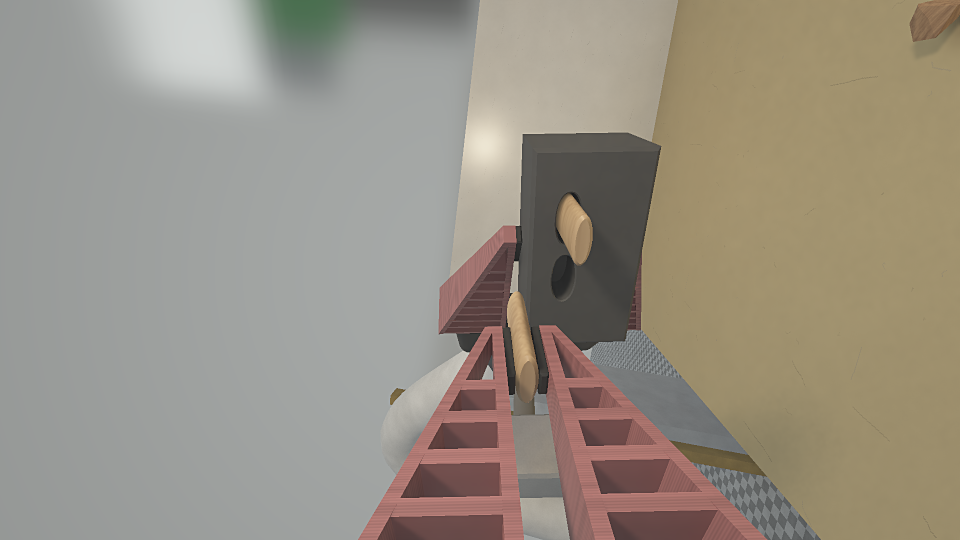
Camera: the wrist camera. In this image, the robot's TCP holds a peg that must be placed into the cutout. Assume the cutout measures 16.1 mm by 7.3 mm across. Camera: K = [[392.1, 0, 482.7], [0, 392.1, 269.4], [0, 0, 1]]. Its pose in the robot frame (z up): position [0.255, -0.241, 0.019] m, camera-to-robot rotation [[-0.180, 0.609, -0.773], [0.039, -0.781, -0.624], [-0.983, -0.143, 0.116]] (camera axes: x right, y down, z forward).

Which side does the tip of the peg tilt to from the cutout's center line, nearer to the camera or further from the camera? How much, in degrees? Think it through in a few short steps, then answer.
Tip at (515, 310)
20 mm back along its center line: (522, 354)
If it were straight, that would be at (522, 354)
The difference has a component of 0.0 px further from the camera
At about 3.24 px/mm, that's 0.0 / 3.24 = 0.0 mm
Its back end leans asin(0.0 / 20) = 0° that way
Answer: 0 deg

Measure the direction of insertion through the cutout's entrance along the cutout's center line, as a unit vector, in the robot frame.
[-0.96, -0.21, 0.18]

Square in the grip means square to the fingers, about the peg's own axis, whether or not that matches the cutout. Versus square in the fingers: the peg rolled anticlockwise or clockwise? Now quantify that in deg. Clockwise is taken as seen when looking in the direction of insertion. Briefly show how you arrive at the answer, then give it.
Across its tip, its midline runs from (509, 310) to (521, 310)
Square in the fingers, that would run from (509, 310) to (521, 310)
So it's rolled about 0°
Answer: 0 deg

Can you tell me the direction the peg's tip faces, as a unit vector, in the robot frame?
[-0.96, -0.21, 0.18]

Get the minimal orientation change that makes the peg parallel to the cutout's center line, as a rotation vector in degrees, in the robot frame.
[0, 0, 0]

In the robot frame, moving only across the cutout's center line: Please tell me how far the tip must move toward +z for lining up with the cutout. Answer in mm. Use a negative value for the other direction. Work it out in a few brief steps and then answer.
Move to the right ≈ 16.4 mm, along [-0.24, 0.33, -0.91]
Move further from the camera ≈ 0.6 mm, along [0.13, -0.92, -0.36]
z: 16.4 × -0.91 + 0.6 × -0.36 = -15.1 mm
Answer: -15.1

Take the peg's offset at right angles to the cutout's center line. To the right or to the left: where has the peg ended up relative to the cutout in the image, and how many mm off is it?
To the left, 16.4 mm

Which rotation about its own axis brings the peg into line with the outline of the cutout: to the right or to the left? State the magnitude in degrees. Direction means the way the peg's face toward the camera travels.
0 deg

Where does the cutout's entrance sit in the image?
(563, 278)

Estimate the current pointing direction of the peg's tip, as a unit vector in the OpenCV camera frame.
[-0.01, -0.45, 0.89]

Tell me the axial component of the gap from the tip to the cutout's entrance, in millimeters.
11.5

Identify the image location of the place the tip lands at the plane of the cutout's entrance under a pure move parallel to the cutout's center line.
(512, 291)
